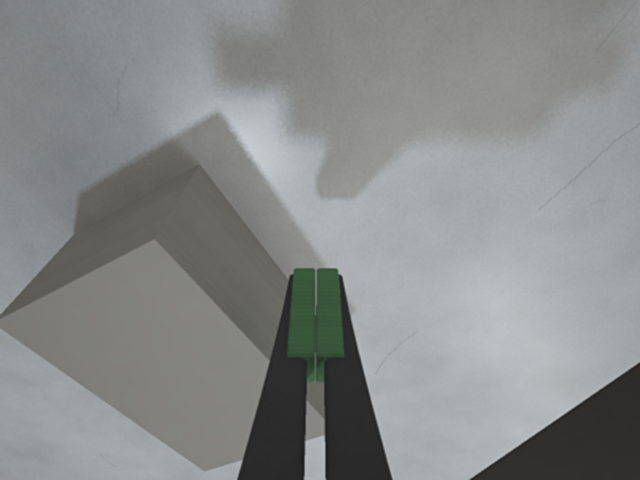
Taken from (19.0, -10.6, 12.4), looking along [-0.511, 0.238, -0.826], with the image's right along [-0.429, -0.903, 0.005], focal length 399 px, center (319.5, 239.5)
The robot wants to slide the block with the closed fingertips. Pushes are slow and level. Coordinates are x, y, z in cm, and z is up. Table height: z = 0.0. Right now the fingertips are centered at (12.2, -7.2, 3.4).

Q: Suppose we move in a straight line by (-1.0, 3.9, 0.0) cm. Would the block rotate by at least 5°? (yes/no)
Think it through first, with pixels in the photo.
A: The push goes from (316, 280) to (222, 340).
In the photo, it goes mostly left.
The center of mass is at (202, 331). Projected to the push's height, it's at (194, 357).
The push's line passes through the center of mass.
Pushing left, through the center of mass, slides it with almost no turn.
Answer: no

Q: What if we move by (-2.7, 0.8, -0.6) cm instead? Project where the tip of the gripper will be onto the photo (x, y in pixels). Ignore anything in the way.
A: (330, 330)

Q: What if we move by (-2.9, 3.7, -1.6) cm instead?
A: (262, 339)

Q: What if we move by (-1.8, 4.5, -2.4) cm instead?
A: (233, 311)
